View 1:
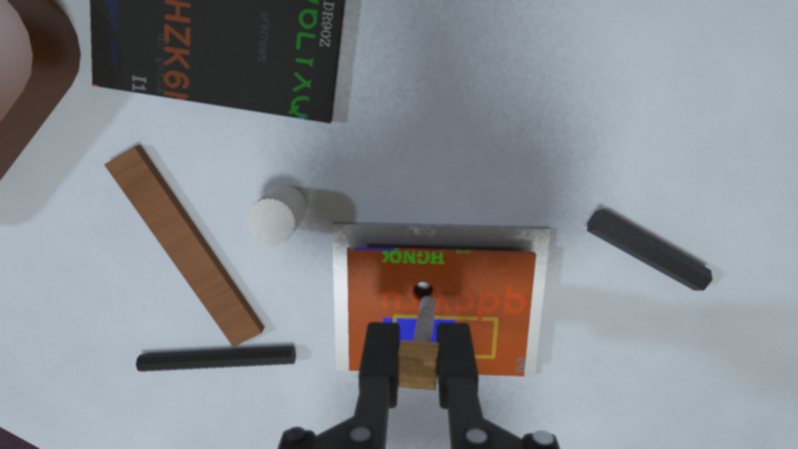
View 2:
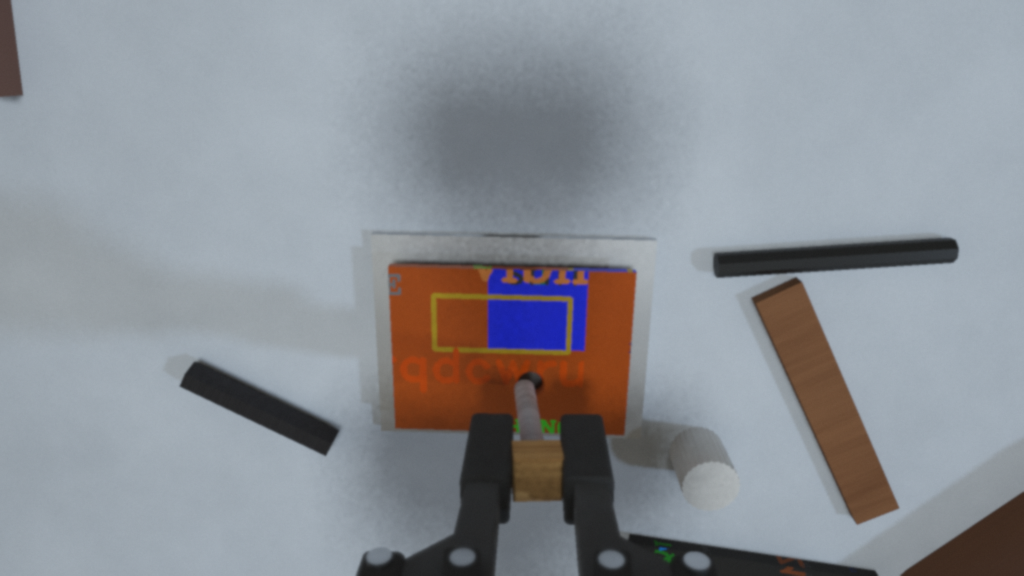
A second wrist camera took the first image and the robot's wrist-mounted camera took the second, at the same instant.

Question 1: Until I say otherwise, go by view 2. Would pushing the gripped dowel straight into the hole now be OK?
No. Tilt the gripped dowel's tail end 5° left, pivoting on its leading end. Shift the gripped dowel 2 mm right and 2 mm to the far side. Then slide it straight in.
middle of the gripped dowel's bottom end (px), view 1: [428, 303]
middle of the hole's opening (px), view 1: [423, 292]
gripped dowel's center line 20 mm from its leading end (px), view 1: [424, 329]
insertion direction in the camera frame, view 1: [0.03, -0.31, 0.95]
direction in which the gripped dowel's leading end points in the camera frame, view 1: [0.12, -0.31, 0.94]
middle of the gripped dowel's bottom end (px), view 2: [524, 388]
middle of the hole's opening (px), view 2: [530, 384]
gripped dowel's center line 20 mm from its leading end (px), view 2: [529, 423]
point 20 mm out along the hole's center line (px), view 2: [529, 417]
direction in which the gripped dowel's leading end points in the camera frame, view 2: [-0.05, -0.32, 0.95]
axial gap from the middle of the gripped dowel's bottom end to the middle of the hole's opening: 6 mm
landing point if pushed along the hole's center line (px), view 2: [524, 379]
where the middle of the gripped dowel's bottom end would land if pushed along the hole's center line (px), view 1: [427, 296]
